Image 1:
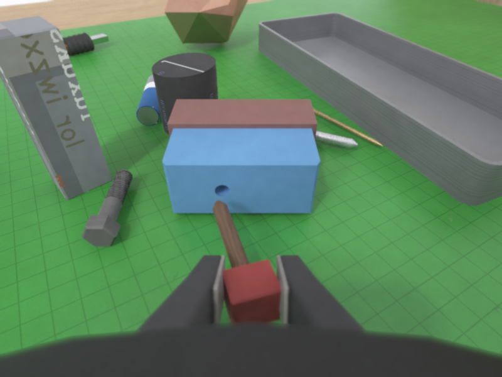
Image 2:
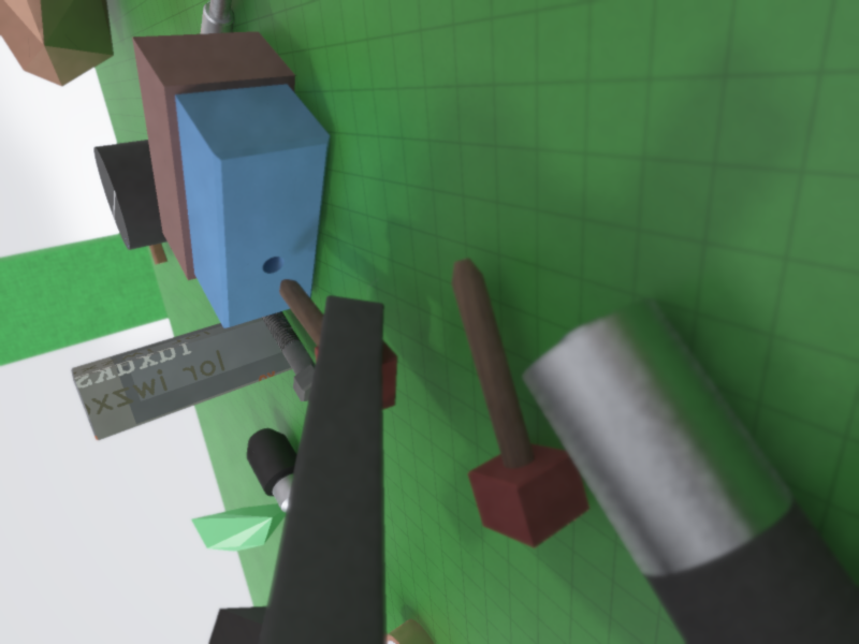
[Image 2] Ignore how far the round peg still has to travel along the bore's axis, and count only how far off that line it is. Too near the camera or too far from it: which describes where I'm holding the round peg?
Too far from it.
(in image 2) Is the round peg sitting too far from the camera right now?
Yes
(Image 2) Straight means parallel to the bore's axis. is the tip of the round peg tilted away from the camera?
yes
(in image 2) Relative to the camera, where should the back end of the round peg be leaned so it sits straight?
Away from the camera
